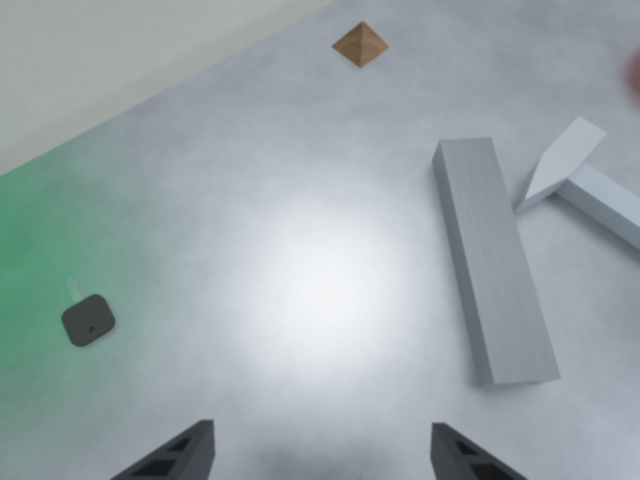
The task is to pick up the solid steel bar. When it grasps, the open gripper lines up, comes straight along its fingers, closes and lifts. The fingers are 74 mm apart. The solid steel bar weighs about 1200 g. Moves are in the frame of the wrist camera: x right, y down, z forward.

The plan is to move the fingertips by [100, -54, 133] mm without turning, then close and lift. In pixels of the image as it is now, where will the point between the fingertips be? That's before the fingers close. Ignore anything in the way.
[472, 261]

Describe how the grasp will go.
It's held firmly, and lifts cleanly.

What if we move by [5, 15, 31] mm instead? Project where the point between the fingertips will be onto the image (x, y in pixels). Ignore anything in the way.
[334, 438]

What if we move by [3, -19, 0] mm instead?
[332, 384]
